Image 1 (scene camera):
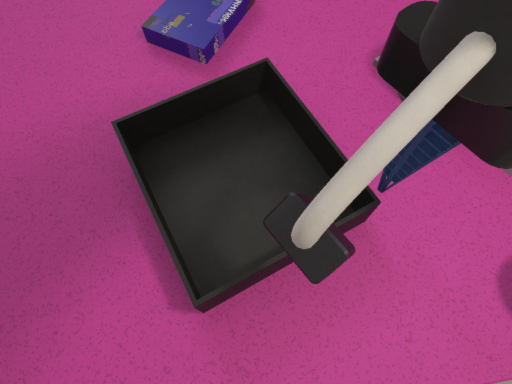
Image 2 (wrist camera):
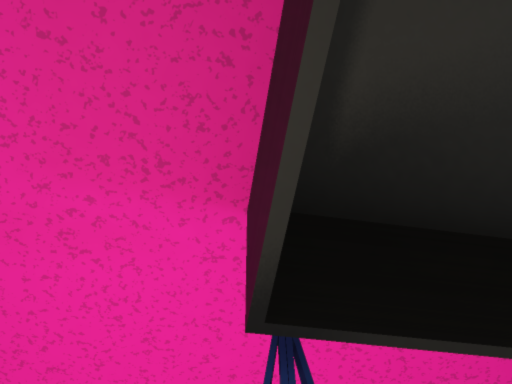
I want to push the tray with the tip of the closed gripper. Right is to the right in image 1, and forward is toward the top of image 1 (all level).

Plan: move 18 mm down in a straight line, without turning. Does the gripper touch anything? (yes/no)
no
